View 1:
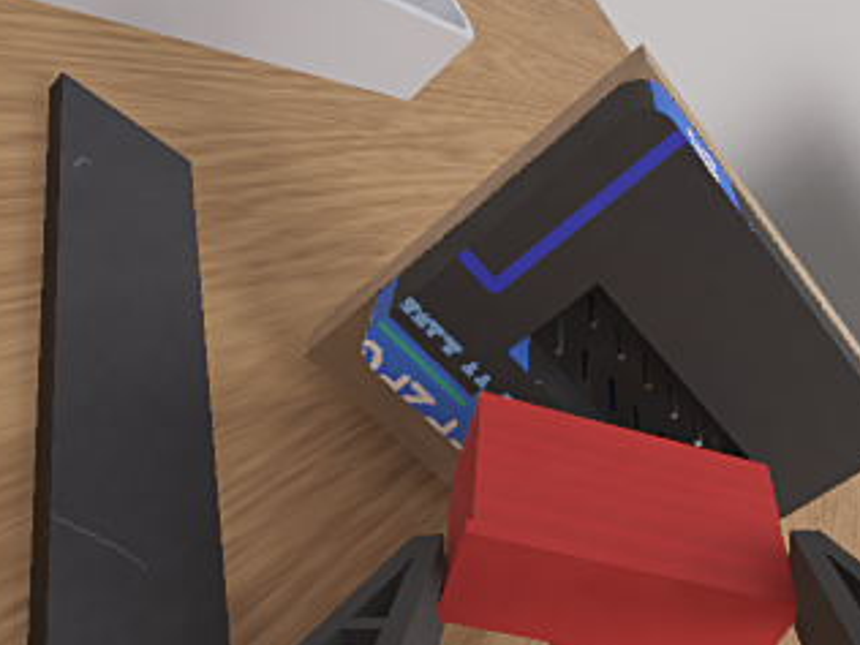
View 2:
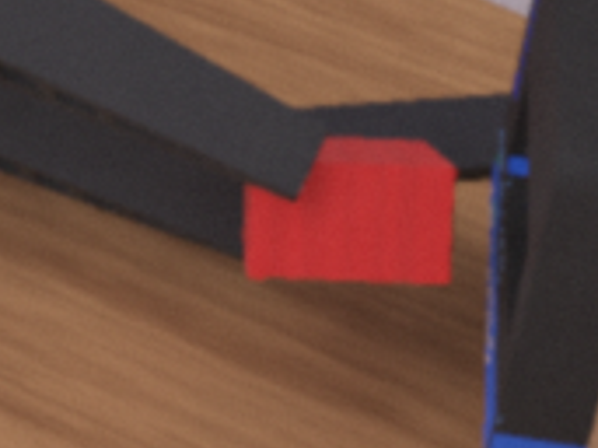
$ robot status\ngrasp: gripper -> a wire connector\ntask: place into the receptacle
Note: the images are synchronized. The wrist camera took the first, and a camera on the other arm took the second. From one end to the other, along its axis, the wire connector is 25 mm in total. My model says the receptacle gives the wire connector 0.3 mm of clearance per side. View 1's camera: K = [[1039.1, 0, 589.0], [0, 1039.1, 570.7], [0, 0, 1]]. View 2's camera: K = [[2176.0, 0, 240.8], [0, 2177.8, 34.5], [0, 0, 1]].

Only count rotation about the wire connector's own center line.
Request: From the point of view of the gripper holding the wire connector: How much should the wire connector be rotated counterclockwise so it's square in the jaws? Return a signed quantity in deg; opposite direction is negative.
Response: 20
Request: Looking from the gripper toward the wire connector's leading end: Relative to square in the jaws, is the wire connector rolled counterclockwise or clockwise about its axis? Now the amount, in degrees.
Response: 20 degrees clockwise
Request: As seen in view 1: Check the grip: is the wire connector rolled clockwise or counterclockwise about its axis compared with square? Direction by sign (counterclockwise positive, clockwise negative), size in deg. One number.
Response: -20
